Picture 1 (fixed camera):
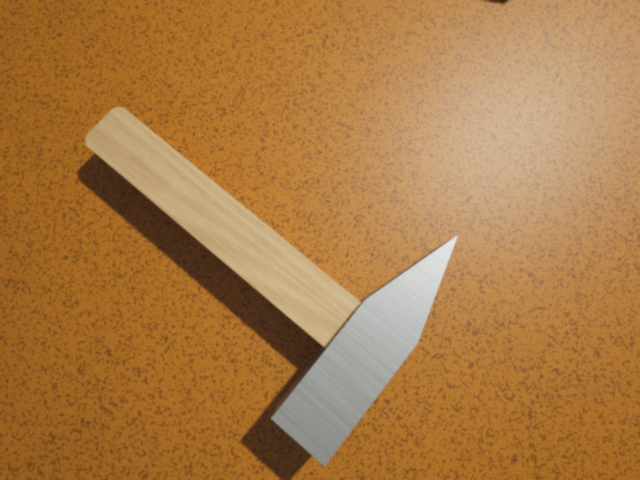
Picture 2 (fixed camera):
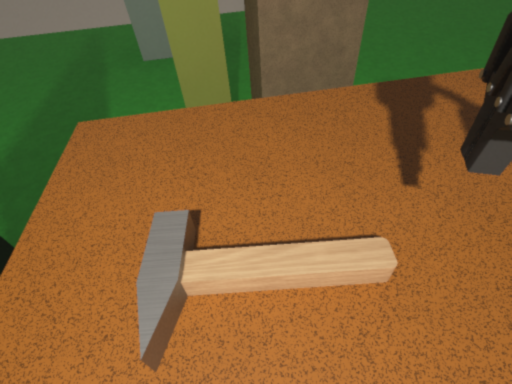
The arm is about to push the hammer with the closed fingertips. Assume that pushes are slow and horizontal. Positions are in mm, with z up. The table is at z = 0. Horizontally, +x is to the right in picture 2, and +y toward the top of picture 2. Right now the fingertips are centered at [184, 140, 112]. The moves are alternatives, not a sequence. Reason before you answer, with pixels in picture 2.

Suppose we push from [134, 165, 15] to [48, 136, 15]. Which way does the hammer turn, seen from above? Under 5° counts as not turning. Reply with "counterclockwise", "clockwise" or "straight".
Center of mass: [177, 267]
Path: [350, 230] to [251, 263]
Looking along the push, its line passes 18 mm left of the center of mass.
Pushing on the left turns it clockwise.
Answer: clockwise

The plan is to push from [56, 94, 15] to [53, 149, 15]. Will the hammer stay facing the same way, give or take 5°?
Center of mass: [177, 267]
Path: [262, 316] to [258, 249]
Looking along the push, its line passes 68 mm right of the center of mass.
Pushing on the right turns it counterclockwise.
Answer: No.

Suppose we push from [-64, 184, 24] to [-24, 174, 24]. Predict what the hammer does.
Center of mass: [177, 267]
Path: [130, 216] to [171, 222]
Looking along the push, its line passes 37 mm left of the center of mass.
Pushing on the left turns it clockwise.
Answer: It slides, and turns clockwise by about 20° (seen from above).

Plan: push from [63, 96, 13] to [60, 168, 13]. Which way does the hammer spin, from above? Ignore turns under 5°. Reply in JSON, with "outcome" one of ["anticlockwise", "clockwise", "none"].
Center of mass: [177, 267]
Path: [272, 313] to [265, 232]
Looking along the push, its line passes 75 mm right of the center of mass.
Pushing on the right turns it counterclockwise.
Answer: {"outcome": "anticlockwise"}

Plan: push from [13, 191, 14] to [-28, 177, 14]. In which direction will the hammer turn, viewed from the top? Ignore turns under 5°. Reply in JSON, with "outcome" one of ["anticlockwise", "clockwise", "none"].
Center of mass: [177, 267]
Path: [216, 213] to [170, 227]
Looking along the push, its line passes 45 mm right of the center of mass.
Pushing on the right turns it counterclockwise.
Answer: {"outcome": "anticlockwise"}
